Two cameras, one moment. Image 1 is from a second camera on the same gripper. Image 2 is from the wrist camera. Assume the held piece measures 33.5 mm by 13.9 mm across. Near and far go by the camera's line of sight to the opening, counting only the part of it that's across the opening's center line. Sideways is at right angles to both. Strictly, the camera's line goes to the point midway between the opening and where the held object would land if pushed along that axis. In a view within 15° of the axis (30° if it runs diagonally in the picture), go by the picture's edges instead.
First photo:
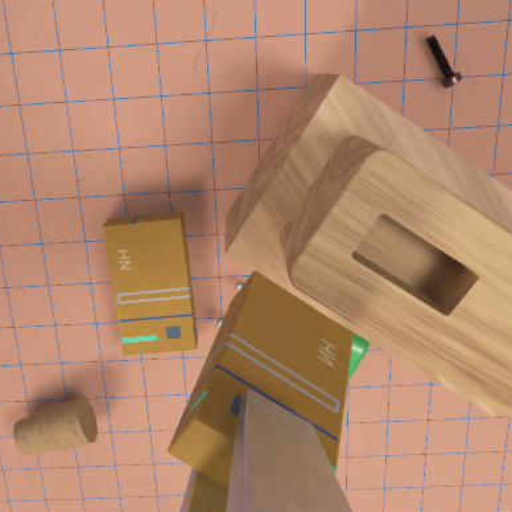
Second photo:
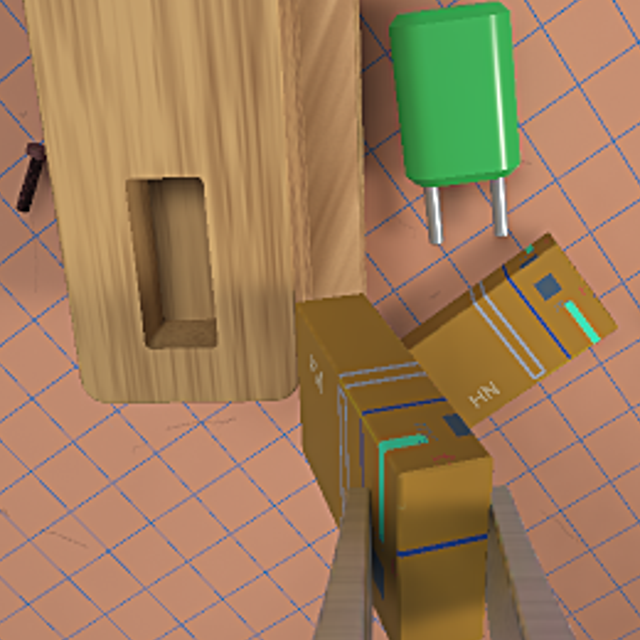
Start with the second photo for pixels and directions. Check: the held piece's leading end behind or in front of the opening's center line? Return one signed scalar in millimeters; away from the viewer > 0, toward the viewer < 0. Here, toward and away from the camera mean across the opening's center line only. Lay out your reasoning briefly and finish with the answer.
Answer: The second photo: leading end at (332, 374), opening at (173, 266)
The first photo: leading end at (291, 317), opening at (415, 266)
Let g be the gap along the axis, d the offset away from the second photo's camera, and s the offset to the right in the second photo
s ≈ 36.2 mm
In the second photo it looks -0.3 mm out along the axis: 0.36 g + 0.9 d - 0.26 s = -0.3
In the first photo it looks -12.3 mm out along the axis: 0.39 g - 0.9 d - 0.16 s = -12.3
Solving: g = 3.5 mm, d = 8.7 mm
Answer: 8.7
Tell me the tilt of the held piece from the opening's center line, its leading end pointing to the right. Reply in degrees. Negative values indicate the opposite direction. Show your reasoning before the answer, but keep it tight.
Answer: Leading end at (332, 374)
50 mm back along its center line: (419, 522)
If it were straight, that would be at (315, 510)
The difference has a component of 103.6 px to the right
At about 6.58 px/mm, that's 103.6 / 6.58 = 15.7 mm
Its back end leans asin(15.7 / 50) = 18° that way, so its leading end points to the left
Answer: -18
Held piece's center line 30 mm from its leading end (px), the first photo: (273, 384)
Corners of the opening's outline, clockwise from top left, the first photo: (382, 212), (480, 275), (447, 317), (349, 256)
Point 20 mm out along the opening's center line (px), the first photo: (437, 289)
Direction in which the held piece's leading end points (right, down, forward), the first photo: [0.25, -0.55, 0.80]
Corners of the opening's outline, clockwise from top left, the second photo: (124, 178), (203, 176), (218, 347), (145, 349)
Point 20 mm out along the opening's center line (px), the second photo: (149, 300)
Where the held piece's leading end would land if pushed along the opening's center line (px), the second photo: (333, 367)
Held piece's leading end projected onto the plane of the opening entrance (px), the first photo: (290, 313)
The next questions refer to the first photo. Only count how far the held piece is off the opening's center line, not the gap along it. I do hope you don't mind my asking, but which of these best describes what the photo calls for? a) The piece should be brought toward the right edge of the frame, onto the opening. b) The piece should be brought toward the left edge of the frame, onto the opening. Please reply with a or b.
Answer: a
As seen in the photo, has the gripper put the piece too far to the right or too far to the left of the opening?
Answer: It has put it too far to the left.
